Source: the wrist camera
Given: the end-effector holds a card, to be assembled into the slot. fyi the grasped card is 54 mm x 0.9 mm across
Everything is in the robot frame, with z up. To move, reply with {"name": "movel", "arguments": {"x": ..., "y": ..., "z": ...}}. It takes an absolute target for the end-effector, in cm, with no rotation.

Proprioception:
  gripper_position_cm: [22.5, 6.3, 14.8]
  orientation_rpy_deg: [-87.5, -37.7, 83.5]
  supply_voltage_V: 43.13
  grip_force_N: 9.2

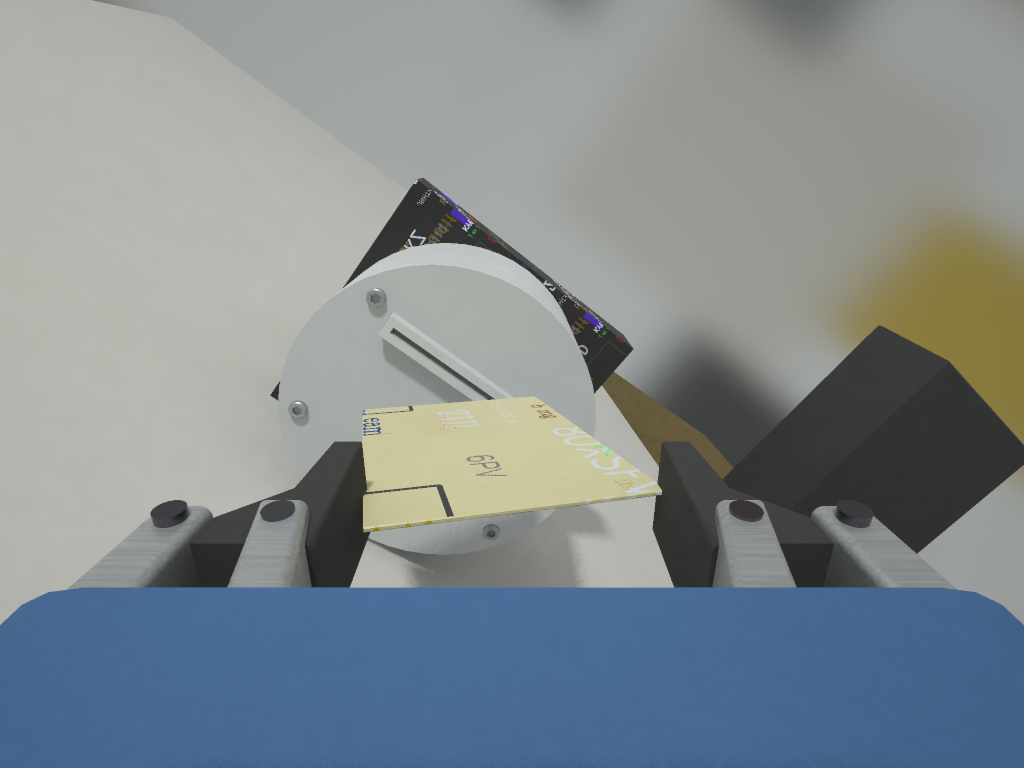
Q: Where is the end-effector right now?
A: [22.5, 6.3, 14.8]
